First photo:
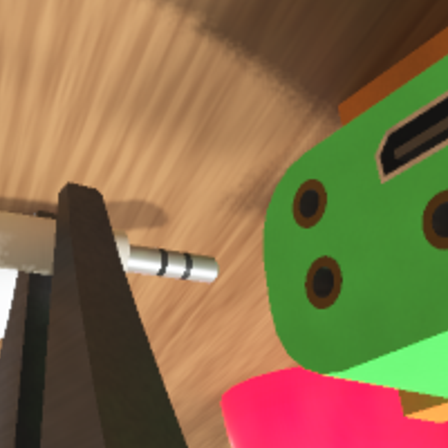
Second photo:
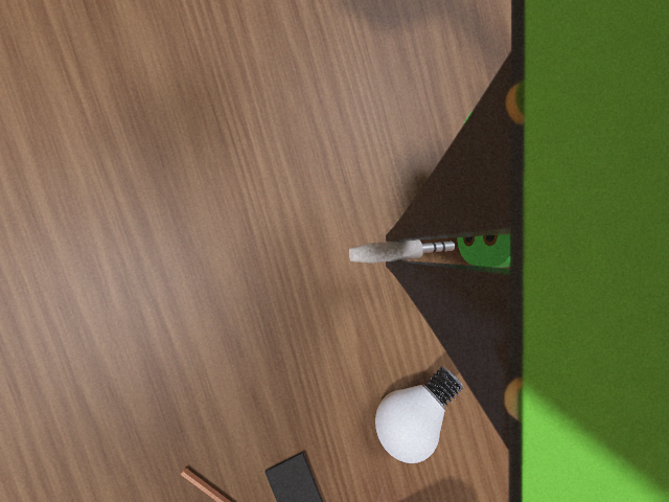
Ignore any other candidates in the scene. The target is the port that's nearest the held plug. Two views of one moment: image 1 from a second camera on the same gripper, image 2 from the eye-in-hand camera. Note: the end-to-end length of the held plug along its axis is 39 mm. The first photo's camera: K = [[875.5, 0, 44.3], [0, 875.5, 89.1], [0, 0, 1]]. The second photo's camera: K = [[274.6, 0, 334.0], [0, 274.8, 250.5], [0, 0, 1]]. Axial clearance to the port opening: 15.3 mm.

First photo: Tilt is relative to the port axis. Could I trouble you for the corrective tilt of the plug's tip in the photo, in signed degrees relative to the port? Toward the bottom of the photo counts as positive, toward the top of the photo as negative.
+4°
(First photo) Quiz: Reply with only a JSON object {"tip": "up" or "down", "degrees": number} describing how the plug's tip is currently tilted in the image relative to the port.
{"tip": "up", "degrees": 4}
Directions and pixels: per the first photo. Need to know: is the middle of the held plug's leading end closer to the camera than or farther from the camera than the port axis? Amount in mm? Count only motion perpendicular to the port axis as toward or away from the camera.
3.3 mm farther
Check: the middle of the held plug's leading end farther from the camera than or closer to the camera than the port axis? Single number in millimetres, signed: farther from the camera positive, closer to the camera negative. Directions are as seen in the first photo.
3.3
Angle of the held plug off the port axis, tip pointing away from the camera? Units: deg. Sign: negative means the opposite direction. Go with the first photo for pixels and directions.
-3
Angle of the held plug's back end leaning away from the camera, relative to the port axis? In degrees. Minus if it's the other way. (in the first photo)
3
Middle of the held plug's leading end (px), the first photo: (213, 270)
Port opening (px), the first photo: (323, 282)
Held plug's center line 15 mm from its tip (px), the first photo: (110, 255)
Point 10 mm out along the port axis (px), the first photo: (263, 268)
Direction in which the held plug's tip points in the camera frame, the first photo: [0.93, 0.19, 0.31]
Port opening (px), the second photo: (490, 236)
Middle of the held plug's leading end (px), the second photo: (452, 245)
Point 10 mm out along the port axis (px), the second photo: (466, 236)
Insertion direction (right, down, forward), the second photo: [0.98, 0.00, 0.18]
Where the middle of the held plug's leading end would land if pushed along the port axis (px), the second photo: (489, 246)
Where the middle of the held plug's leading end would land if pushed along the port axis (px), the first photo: (305, 290)
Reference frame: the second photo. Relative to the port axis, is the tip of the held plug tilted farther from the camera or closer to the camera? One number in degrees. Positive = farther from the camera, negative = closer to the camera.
2
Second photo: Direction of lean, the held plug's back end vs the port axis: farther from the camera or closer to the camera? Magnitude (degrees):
2° closer
